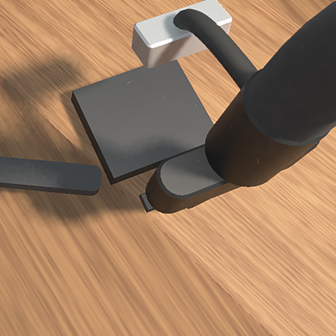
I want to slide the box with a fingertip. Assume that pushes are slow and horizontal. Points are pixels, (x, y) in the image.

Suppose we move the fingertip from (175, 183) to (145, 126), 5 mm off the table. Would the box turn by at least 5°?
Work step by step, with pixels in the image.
In the image, it goes mostly up.
The center of mass is at (143, 118).
The push's line passes through the center of mass.
Pushing up, through the center of mass, slides it with almost no turn.
Answer: No
